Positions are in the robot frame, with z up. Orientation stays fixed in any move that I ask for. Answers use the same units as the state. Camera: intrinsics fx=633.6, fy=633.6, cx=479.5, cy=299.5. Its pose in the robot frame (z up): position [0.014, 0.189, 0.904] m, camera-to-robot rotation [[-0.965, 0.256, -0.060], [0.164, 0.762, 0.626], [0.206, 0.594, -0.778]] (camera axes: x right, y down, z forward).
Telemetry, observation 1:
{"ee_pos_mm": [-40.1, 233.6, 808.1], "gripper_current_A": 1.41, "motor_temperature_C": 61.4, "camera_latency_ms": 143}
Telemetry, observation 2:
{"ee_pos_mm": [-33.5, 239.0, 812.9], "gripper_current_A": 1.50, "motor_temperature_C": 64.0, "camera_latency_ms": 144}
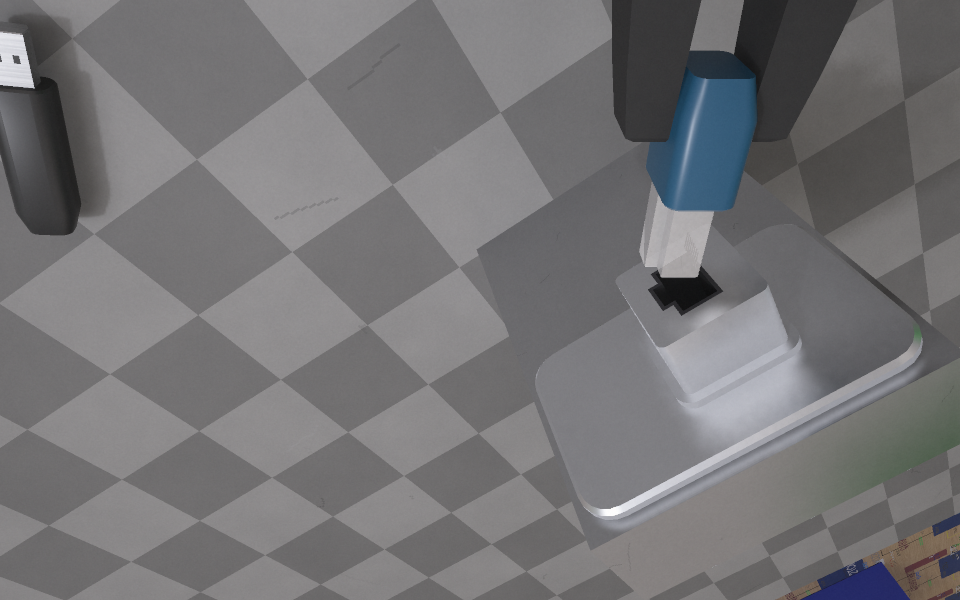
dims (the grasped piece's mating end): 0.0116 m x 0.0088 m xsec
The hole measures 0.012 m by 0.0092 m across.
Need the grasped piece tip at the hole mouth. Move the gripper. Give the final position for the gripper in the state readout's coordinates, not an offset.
[-35.8, 244.1, 814.3]
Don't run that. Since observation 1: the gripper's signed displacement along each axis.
[6.6, 5.4, 4.8]
